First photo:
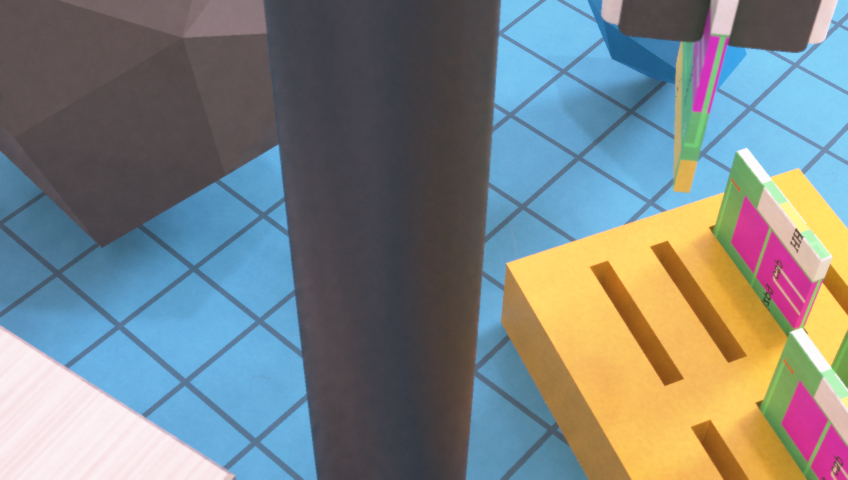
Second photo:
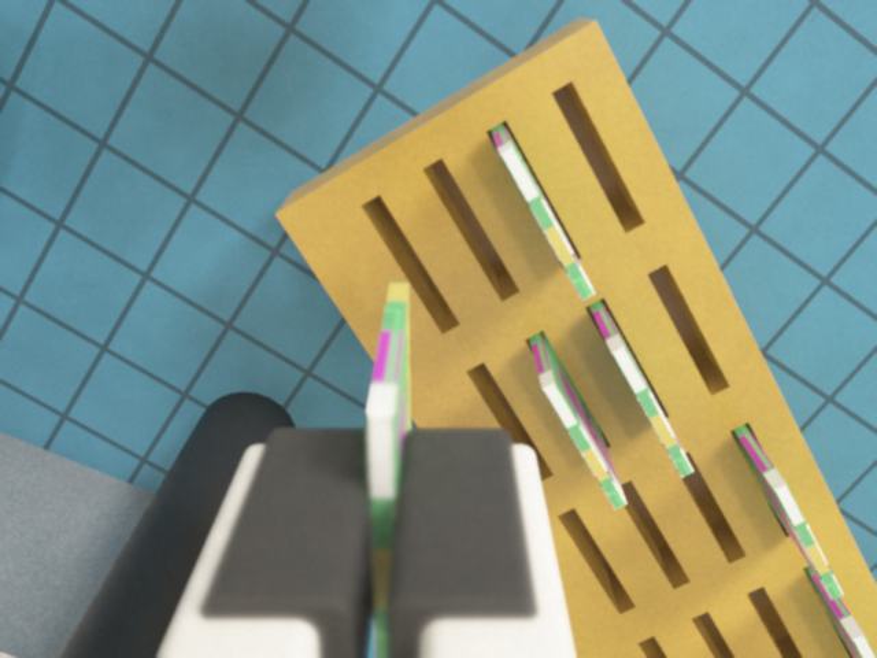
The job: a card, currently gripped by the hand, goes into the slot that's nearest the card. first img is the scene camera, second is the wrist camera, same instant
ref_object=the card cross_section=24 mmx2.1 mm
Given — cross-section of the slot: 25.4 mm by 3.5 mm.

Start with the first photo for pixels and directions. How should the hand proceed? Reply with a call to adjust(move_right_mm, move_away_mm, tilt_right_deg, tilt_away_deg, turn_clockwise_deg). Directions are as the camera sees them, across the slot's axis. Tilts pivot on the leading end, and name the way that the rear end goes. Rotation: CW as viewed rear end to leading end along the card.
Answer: adjust(-0.2, 0.3, 0, 0, -31)
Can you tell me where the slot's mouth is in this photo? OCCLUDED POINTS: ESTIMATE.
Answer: [635, 320]
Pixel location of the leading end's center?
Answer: [682, 126]
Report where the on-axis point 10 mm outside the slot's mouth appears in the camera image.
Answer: [644, 283]
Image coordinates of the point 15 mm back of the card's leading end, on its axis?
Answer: [701, 42]
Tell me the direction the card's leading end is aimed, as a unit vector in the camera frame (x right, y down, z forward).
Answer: [-0.01, 0.63, 0.77]
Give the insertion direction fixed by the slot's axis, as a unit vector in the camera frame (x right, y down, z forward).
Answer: [-0.01, 0.63, 0.77]
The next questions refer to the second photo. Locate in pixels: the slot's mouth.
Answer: [411, 266]
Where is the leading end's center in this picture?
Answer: [401, 382]
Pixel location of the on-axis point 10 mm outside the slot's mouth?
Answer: [409, 285]
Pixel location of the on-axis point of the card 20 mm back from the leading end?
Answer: [391, 471]
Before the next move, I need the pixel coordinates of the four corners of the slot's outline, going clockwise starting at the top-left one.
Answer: [360, 205], [379, 194], [460, 324], [442, 334]
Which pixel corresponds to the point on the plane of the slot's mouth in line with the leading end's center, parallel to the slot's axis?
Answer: [413, 268]
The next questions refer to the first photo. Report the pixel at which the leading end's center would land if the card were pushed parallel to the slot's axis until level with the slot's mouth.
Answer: [636, 322]
